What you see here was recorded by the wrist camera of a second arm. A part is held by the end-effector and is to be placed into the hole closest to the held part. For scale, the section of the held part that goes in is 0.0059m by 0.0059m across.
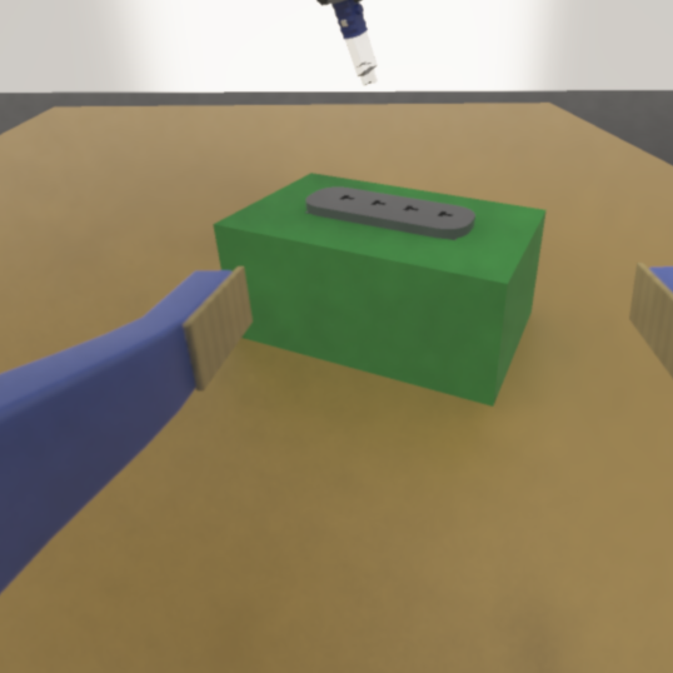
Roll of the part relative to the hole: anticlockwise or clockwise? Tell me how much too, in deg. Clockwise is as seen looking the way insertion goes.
Can't tell exactly from this view: somewhere between 25.0° clockwise and 18.0° anticlockwise. A closer look or another angle would help.

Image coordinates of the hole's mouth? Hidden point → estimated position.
(379, 203)

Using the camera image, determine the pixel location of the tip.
(371, 83)

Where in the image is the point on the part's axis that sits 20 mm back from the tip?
(356, 35)

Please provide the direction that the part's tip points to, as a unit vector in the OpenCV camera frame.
[0.26, 0.77, 0.58]

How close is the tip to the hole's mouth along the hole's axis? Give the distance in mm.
55.9 mm

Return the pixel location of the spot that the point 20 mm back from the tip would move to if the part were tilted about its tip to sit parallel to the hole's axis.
(370, 32)

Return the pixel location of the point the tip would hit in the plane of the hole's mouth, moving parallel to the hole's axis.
(374, 204)
